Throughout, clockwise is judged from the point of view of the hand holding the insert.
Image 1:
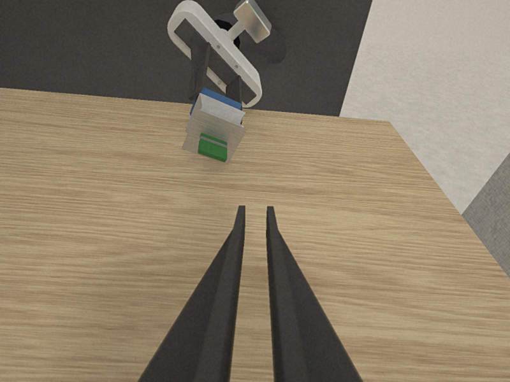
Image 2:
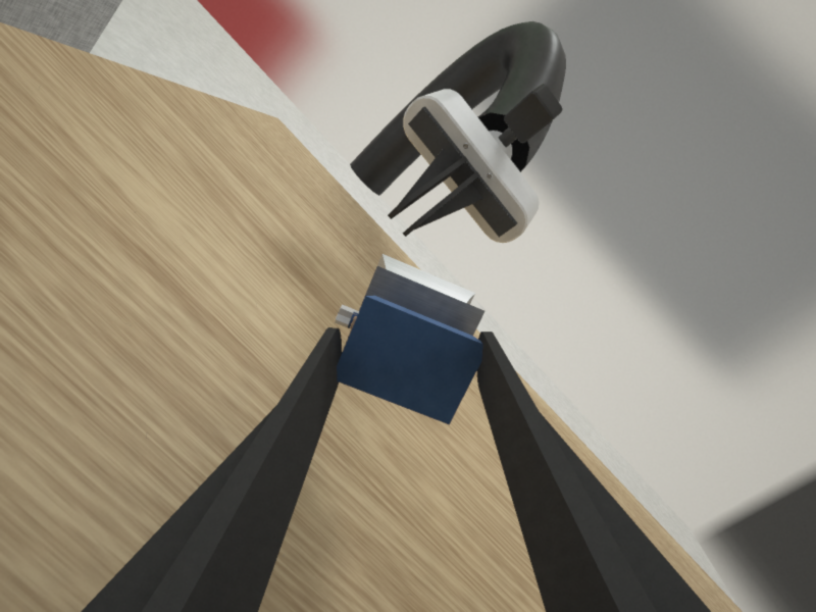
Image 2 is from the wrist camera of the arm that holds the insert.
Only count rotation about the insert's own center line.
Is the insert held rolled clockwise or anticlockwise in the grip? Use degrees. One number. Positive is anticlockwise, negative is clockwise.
-22
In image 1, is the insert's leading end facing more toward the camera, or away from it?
Toward
